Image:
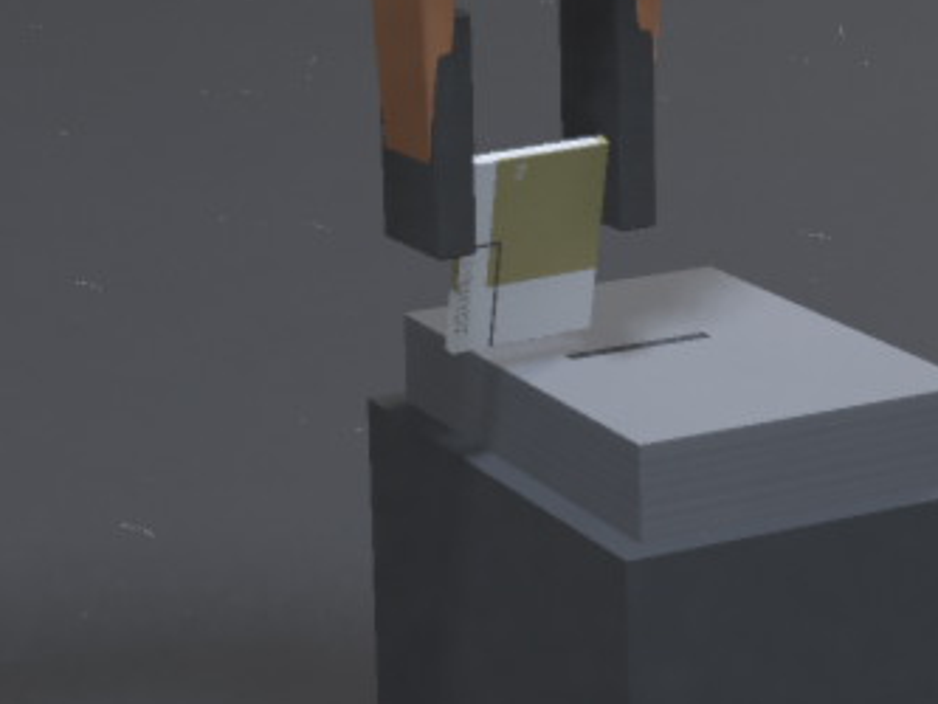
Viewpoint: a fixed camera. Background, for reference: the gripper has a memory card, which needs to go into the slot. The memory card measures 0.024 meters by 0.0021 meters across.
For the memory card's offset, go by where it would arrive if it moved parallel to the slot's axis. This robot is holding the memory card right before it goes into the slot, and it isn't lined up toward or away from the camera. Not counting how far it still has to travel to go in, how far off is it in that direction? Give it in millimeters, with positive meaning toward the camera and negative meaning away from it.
+9.1 mm

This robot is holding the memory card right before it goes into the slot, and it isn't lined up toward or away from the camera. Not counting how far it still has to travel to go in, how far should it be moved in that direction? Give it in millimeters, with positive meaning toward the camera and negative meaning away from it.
-9.1 mm

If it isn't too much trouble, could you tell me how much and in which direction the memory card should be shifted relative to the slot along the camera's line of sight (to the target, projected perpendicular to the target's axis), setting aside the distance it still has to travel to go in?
9.1 mm away from the camera

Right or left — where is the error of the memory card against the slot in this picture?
Left

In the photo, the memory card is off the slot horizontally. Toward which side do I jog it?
The right side

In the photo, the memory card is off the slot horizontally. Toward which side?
The left side

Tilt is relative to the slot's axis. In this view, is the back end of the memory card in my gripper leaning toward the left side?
No

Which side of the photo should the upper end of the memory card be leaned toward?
The left.

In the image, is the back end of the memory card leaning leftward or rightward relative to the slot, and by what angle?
Rightward, 6°

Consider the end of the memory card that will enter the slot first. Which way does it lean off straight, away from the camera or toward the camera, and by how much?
Away from the camera, 13°

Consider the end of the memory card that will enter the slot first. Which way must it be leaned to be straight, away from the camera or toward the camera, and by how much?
Toward the camera, 13°
